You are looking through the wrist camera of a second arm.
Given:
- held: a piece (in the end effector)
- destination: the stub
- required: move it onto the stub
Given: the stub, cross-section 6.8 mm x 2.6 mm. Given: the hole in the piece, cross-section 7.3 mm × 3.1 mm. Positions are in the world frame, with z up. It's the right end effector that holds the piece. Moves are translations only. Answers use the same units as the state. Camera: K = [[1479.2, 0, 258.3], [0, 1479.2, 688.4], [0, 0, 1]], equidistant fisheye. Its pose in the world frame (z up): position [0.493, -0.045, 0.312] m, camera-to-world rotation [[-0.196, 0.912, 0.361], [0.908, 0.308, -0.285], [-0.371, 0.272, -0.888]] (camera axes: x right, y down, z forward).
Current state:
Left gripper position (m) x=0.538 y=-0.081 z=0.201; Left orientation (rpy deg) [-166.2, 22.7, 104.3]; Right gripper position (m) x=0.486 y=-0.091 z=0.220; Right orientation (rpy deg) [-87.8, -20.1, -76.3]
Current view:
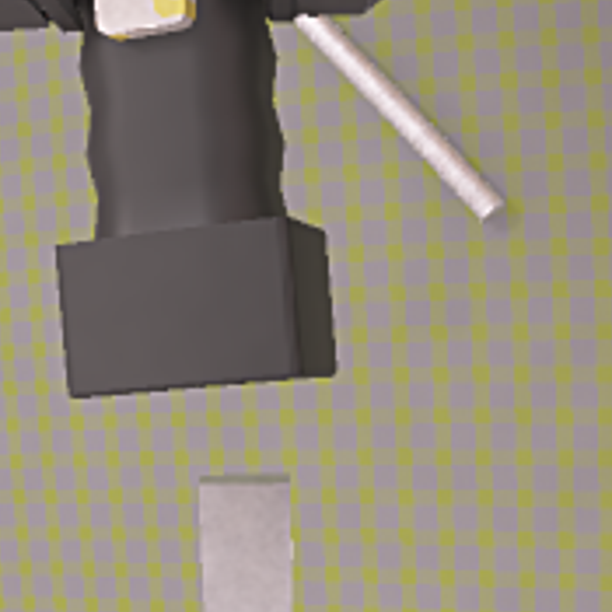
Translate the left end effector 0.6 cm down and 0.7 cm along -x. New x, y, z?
x=0.531 y=-0.081 z=0.195

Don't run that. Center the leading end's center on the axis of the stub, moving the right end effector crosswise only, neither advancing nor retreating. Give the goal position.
x=0.485 y=-0.092 z=0.211

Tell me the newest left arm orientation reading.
[-166.2, 22.7, 104.3]
